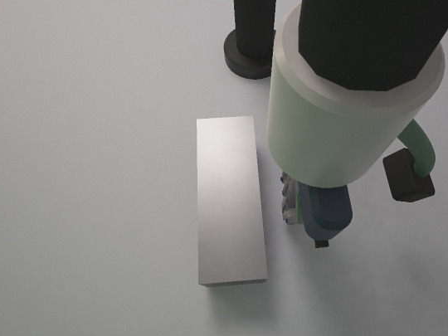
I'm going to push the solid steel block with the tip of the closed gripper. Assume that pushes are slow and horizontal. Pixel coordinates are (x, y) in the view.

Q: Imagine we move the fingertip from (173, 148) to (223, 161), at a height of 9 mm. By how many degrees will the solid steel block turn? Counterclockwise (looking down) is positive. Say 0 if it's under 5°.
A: -19
